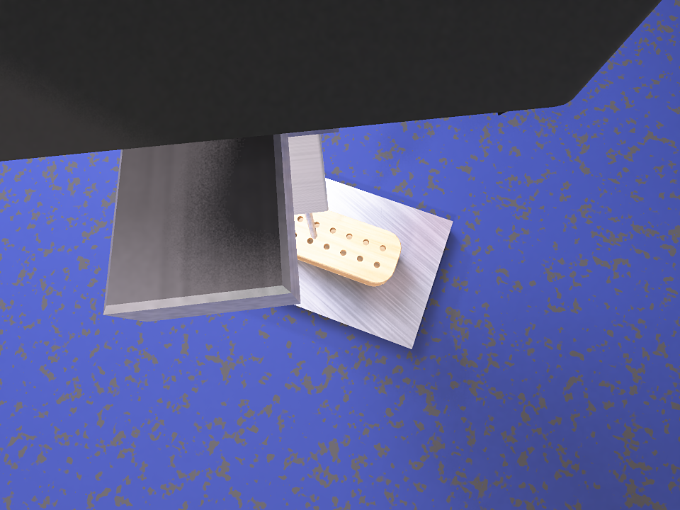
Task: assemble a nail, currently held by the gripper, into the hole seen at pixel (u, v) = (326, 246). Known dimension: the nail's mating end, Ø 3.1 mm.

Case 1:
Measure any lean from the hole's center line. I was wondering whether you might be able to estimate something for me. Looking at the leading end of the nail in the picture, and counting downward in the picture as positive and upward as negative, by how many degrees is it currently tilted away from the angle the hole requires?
+7°

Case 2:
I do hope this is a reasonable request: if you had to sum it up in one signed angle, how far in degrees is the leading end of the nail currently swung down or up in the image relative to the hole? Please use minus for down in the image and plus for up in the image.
-7°

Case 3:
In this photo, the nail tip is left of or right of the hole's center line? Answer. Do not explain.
Left
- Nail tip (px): (314, 238)
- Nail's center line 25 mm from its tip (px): (309, 218)
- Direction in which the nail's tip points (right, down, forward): [0.00, 0.30, 0.95]
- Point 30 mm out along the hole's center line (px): (321, 234)
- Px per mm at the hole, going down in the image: 1.7

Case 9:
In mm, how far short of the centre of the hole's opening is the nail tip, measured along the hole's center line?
Can't tell exactly when looking along the axis: about 15 to 34 mm. A side view would help.
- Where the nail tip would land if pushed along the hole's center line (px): (319, 247)
